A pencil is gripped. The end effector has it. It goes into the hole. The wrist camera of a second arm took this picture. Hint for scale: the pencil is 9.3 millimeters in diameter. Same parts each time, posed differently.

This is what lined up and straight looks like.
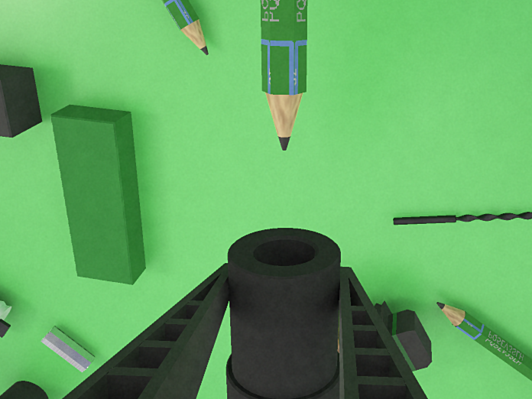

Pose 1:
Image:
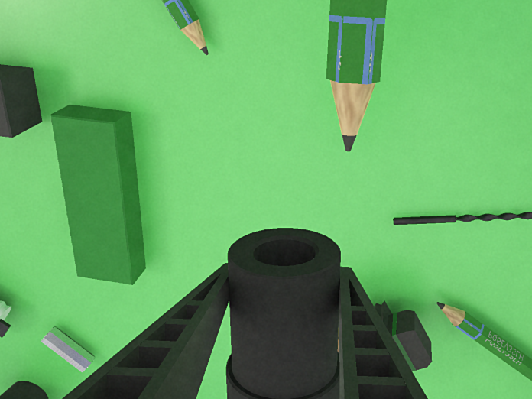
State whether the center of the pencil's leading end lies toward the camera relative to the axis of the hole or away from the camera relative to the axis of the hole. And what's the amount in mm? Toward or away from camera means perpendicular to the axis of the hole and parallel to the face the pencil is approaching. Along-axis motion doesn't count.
18.8 mm toward

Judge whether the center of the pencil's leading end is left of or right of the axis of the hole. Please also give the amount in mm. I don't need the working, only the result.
12.5 mm right

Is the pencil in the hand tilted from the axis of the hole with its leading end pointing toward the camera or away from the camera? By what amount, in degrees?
0°

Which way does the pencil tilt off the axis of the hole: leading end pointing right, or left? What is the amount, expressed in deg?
2° left
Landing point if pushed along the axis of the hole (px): (342, 293)

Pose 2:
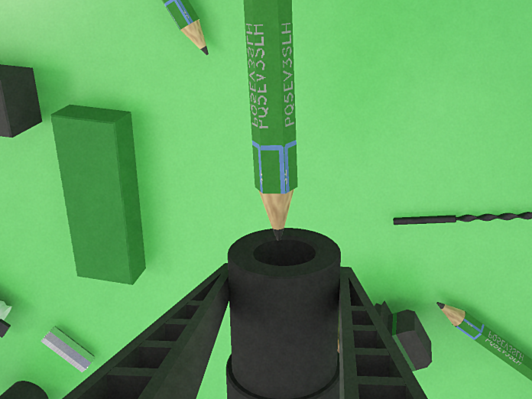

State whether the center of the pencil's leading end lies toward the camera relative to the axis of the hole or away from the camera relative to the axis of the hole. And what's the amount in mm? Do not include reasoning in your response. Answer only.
2.1 mm toward

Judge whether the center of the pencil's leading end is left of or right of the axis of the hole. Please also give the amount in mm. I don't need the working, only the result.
1.3 mm left

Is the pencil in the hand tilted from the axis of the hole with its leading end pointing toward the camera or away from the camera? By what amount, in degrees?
1° away

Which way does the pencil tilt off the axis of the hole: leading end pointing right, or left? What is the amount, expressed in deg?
2° right
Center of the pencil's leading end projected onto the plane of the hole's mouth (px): (278, 253)

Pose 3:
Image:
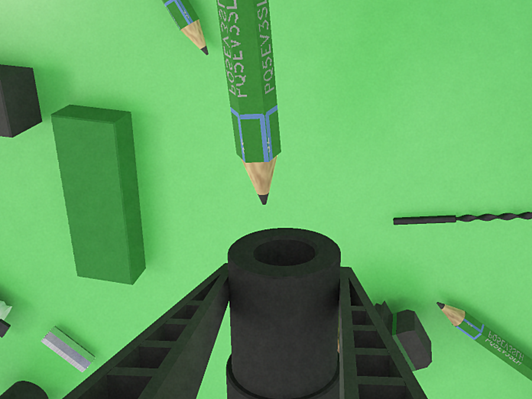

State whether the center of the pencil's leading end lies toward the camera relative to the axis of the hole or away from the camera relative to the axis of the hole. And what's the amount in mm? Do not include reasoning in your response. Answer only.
1.5 mm toward

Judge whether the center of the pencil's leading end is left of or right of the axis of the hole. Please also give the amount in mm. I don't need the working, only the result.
4.4 mm left

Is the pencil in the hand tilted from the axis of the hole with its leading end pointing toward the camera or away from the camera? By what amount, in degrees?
12° away

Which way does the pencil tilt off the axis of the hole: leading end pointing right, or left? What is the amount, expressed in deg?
4° right
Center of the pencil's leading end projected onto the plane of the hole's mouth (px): (265, 253)

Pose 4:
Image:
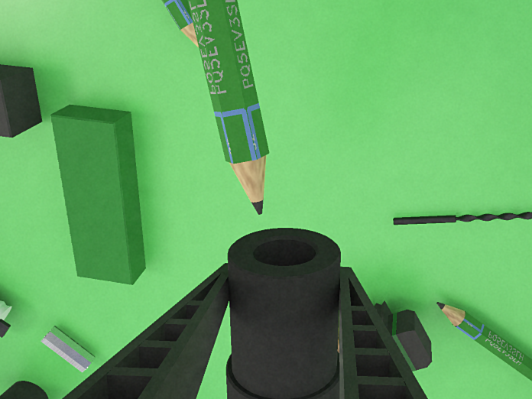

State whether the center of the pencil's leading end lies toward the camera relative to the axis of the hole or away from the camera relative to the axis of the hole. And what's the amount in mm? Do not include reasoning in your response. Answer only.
5.2 mm toward

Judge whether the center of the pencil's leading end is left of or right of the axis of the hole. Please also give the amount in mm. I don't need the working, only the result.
5.3 mm left

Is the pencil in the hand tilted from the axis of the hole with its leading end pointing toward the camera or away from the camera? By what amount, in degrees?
4° toward

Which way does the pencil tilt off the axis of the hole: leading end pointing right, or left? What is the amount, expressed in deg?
11° right
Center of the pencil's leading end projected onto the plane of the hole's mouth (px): (261, 260)

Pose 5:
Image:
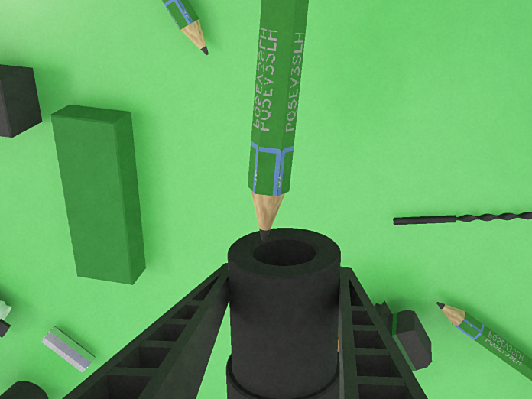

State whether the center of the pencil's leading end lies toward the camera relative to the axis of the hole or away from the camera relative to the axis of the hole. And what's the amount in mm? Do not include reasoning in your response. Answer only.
0.6 mm away

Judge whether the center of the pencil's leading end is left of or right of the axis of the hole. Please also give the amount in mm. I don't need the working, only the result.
4.7 mm left

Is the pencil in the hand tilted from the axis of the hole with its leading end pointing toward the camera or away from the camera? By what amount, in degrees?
1° away

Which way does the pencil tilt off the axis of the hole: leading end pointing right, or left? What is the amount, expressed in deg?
5° left
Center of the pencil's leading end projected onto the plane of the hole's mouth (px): (263, 249)

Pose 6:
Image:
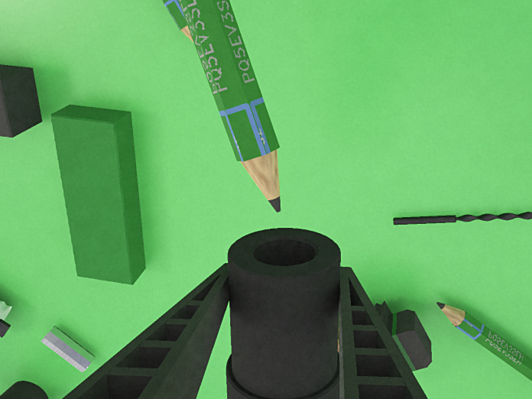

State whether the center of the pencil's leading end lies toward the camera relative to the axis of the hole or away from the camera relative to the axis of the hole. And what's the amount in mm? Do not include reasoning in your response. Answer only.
8.8 mm toward

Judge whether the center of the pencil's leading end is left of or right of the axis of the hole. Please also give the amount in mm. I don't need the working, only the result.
1.2 mm left

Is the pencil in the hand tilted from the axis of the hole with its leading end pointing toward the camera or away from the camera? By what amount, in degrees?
8° toward

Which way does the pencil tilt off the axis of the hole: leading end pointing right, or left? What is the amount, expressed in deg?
19° right
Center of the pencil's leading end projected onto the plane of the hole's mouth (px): (279, 268)

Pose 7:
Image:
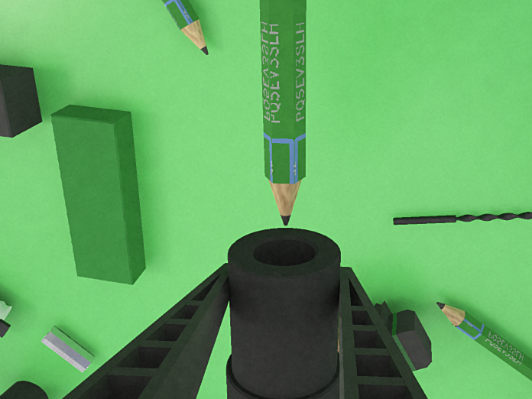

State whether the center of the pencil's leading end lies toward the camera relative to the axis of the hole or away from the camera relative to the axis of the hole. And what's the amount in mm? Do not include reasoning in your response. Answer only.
5.4 mm away

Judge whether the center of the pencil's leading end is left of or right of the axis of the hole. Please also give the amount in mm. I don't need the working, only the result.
0.3 mm right

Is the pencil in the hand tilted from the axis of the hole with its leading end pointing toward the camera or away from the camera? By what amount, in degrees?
6° away

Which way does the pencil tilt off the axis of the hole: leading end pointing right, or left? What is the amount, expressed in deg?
1° right
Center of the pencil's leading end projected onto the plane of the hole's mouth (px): (285, 239)
